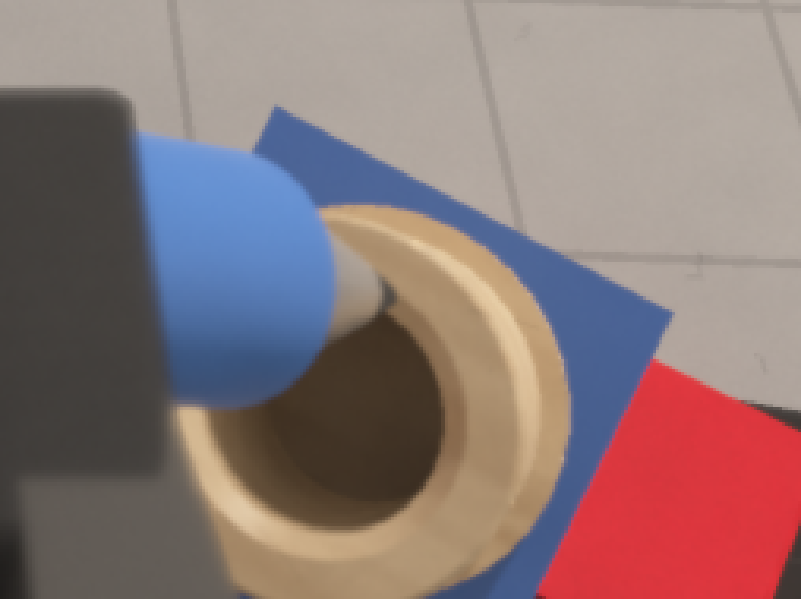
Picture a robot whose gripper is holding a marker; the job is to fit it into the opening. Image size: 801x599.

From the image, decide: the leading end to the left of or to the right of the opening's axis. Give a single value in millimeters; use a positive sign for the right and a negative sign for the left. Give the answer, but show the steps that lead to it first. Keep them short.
Leading end at (387, 295), opening at (319, 411)
Gap along the axis ≈ 7.4 mm
Pushed straight in, it lands at (395, 297)
Its miss has a component of 83.7 px to the right
Scale that way ≈ 15.76 px/mm
Offset = 83.7 / 15.76 = 5.3 mm
=> 5.3

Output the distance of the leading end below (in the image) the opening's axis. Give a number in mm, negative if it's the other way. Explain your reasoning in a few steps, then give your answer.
Leading end at (387, 295), opening at (319, 411)
Gap along the axis ≈ 7.4 mm
Pushed straight in, it lands at (395, 297)
Its miss has a component of 114.7 px toward the top of the picture
Scale that way ≈ 15.88 px/mm
Offset = 114.7 / 15.88 = 7.2 mm
=> -7.2

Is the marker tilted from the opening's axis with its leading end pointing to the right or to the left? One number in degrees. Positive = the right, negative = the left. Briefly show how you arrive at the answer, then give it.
Leading end at (387, 295)
20 mm back along its center line: (232, 278)
If it were straight, that would be at (359, 292)
The difference has a component of 129.3 px to the left
At about 17.94 px/mm, that's 129.3 / 17.94 = 7.2 mm
Its back end leans asin(7.2 / 20) = 21° that way, so its leading end points to the right
=> 21

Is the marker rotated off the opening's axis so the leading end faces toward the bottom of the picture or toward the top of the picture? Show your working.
Leading end at (387, 295)
20 mm back along its center line: (232, 278)
If it were straight, that would be at (359, 292)
The difference has a component of 15.1 px toward the top of the picture
At about 18.08 px/mm, that's 15.1 / 18.08 = 0.8 mm
Its back end leans asin(0.8 / 20) = 2° that way, so its leading end points toward the bottom of the picture
=> down

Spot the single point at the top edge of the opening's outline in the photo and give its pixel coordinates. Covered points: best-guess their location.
(311, 288)

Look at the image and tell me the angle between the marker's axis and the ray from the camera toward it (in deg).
25 degrees

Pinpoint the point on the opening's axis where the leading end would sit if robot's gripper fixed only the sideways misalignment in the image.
(307, 414)
